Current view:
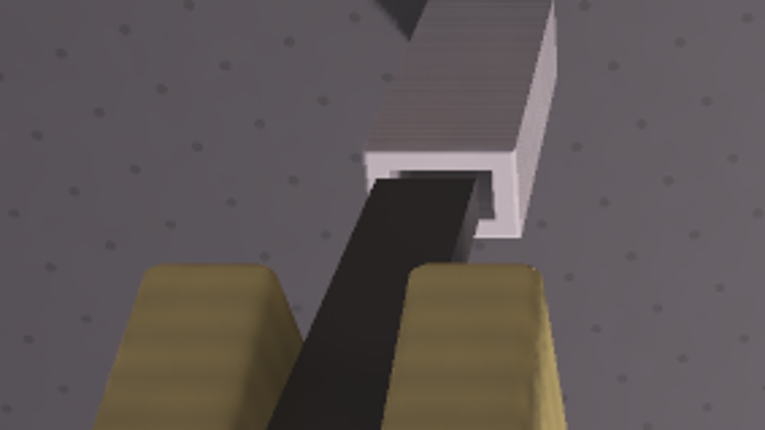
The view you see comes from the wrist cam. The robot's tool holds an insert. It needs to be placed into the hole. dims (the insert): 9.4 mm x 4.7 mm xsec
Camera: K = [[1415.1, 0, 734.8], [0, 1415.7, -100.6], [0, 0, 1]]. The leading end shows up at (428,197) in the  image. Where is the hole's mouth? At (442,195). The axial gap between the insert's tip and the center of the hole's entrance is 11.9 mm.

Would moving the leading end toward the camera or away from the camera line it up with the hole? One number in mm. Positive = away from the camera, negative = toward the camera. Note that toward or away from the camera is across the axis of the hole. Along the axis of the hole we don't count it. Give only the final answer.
8
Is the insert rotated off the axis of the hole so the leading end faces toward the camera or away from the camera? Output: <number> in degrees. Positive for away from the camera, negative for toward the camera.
3
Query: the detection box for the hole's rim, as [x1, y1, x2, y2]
[388, 171, 494, 219]
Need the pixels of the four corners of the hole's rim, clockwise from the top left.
(388,171), (491,171), (494,219), (393,219)
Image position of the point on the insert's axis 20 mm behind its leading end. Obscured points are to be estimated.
(382,325)
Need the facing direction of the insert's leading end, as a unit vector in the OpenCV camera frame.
[-0.02, -0.32, 0.95]
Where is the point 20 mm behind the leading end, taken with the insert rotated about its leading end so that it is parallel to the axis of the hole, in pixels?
(382,334)
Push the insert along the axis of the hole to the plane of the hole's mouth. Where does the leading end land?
(451,132)
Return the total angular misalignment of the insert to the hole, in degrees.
3
